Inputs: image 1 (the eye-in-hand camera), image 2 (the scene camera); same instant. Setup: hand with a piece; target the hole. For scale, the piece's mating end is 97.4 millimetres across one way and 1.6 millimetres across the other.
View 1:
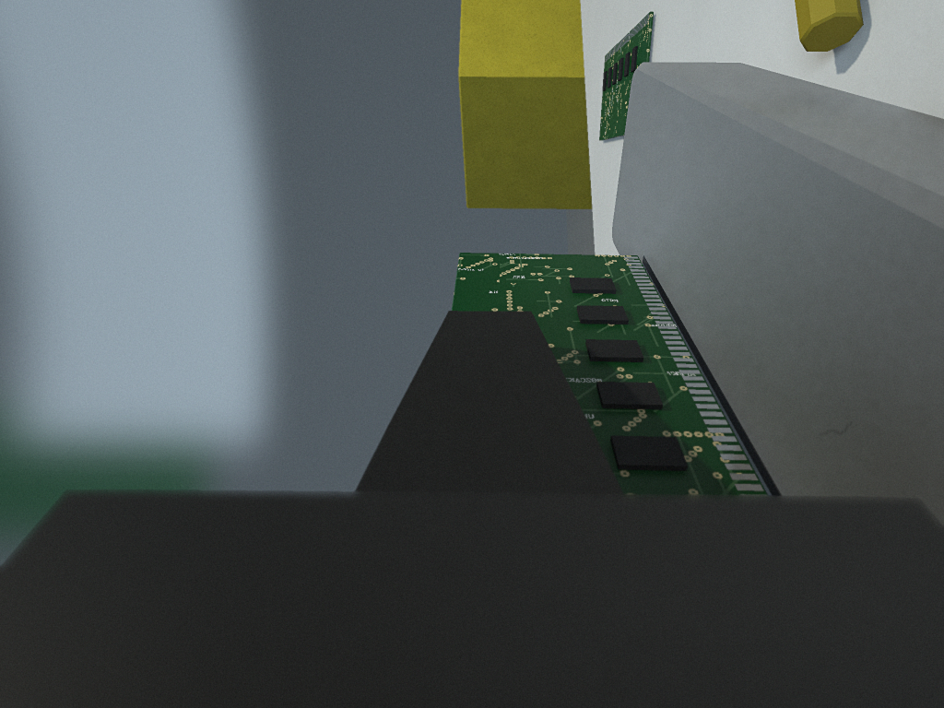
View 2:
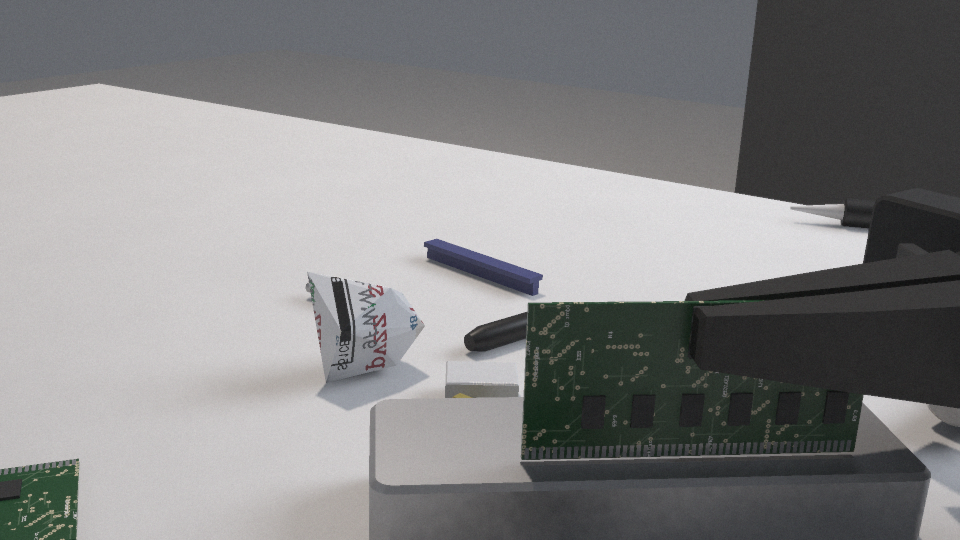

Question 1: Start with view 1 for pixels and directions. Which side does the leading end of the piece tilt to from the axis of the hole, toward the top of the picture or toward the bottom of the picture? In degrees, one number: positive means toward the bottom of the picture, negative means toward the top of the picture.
0
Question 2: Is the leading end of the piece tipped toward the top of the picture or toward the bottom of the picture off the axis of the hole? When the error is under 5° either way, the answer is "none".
none
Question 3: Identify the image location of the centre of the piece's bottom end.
(693, 361)
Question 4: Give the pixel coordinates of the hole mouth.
(701, 362)
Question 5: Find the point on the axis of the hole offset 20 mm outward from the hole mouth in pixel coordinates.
(595, 360)
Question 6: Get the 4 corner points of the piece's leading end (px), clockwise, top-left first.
(640, 259), (811, 572), (807, 581), (639, 265)
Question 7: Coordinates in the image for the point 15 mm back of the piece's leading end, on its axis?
(613, 360)
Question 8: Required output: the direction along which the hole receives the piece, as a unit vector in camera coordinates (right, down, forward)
[1.00, 0.01, -0.01]
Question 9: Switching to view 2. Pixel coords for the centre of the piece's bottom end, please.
(689, 454)
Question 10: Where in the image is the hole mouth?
(689, 459)
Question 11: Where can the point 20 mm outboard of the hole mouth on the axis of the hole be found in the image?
(696, 397)
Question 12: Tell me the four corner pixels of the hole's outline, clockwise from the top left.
(527, 461), (844, 454), (847, 458), (528, 465)
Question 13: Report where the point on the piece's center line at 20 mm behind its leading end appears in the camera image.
(696, 391)
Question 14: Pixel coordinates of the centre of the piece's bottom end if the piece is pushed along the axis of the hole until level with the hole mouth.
(689, 459)
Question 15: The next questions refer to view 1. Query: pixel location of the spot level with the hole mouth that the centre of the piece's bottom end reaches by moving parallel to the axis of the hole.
(701, 361)
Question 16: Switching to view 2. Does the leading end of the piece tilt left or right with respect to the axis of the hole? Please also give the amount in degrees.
0°
